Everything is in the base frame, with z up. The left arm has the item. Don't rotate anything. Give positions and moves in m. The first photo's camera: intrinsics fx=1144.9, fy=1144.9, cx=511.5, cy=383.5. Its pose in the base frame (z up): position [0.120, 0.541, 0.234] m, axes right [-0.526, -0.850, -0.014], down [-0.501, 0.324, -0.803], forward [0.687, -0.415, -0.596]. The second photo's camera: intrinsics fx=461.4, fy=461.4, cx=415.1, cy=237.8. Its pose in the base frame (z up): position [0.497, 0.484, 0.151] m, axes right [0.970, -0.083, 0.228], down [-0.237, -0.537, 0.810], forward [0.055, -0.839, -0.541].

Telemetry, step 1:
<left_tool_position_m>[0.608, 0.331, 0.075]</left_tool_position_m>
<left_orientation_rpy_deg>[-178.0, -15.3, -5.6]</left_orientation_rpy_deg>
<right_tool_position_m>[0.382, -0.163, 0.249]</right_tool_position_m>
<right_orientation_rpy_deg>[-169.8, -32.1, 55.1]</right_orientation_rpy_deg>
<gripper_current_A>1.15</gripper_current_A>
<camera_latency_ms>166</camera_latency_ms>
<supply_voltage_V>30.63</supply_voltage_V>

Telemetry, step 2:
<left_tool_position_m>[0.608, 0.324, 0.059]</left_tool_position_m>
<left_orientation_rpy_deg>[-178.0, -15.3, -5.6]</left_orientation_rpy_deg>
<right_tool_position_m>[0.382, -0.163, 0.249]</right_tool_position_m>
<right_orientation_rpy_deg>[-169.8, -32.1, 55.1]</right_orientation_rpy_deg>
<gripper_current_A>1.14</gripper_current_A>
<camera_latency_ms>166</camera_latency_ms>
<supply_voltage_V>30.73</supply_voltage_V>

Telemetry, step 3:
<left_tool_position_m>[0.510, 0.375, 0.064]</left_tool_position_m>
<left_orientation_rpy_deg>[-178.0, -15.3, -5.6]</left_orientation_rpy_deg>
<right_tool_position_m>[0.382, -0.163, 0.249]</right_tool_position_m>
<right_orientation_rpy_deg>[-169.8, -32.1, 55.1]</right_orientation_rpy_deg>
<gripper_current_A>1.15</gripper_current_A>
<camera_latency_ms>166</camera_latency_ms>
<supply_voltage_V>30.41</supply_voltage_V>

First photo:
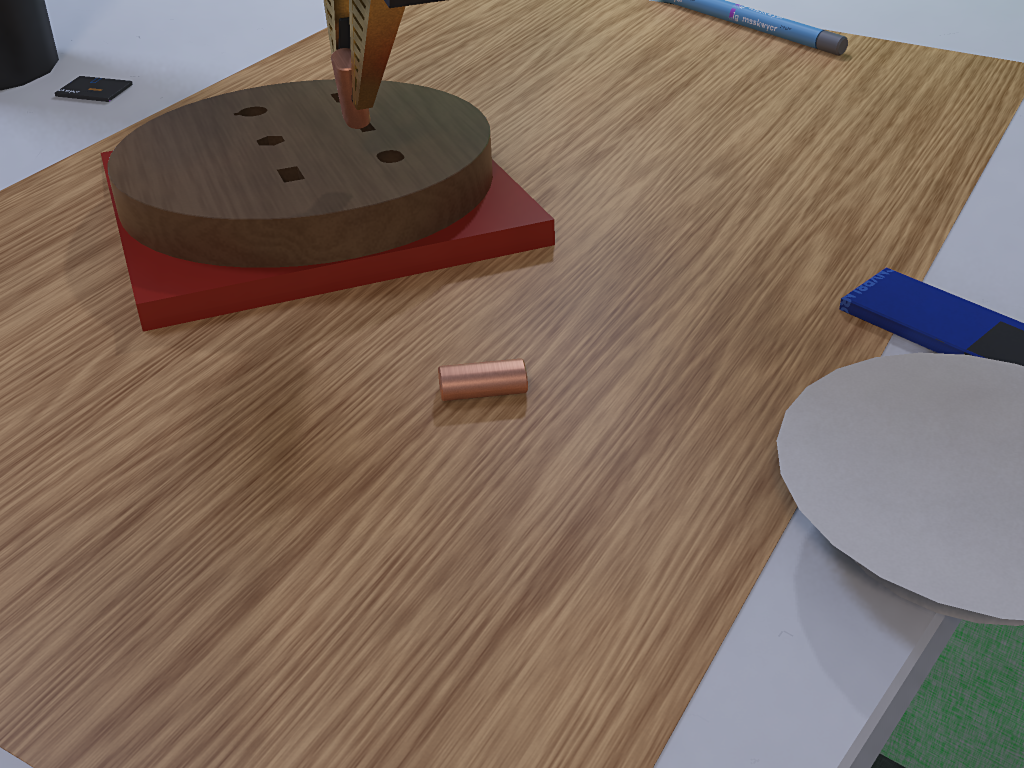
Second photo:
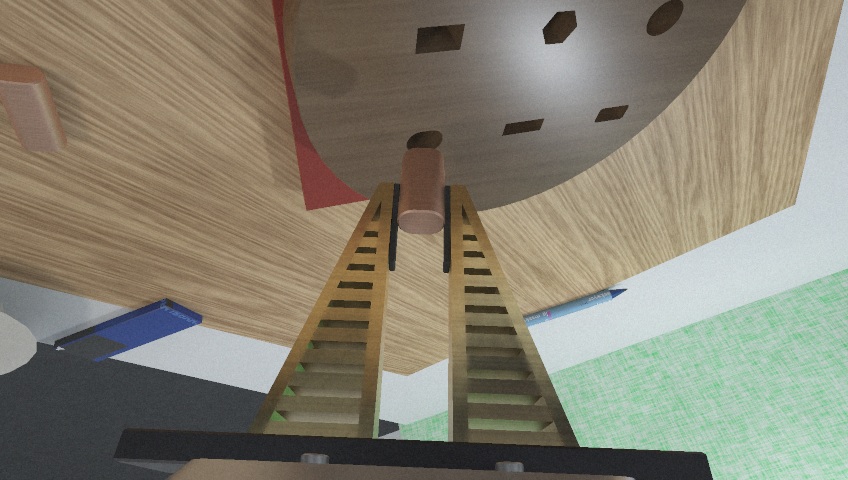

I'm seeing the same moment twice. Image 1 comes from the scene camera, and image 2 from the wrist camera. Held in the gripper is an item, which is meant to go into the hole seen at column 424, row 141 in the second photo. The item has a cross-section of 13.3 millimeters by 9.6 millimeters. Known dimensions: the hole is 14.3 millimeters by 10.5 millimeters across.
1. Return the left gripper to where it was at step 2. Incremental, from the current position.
[0.098, -0.051, -0.005]
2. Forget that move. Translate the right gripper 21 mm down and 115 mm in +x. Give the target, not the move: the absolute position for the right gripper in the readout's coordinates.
[0.497, -0.163, 0.228]
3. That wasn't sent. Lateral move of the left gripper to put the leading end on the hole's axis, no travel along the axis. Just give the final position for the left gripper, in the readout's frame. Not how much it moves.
[0.516, 0.359, 0.063]
